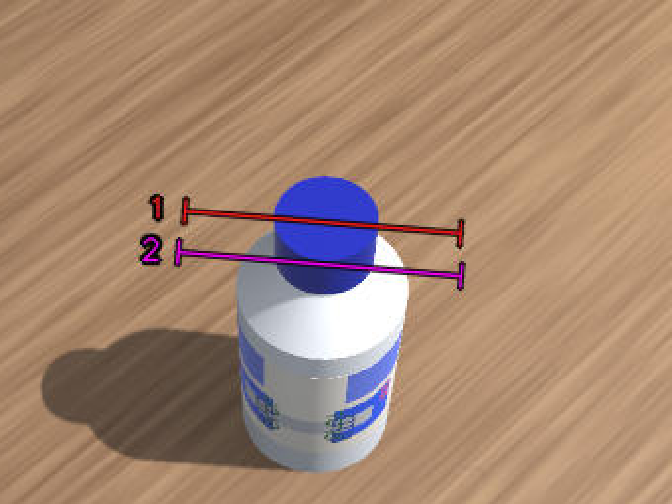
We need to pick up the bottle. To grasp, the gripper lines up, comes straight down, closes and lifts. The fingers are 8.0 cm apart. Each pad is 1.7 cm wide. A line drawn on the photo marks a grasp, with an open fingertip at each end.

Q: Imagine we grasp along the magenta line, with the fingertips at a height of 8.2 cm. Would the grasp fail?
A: No.
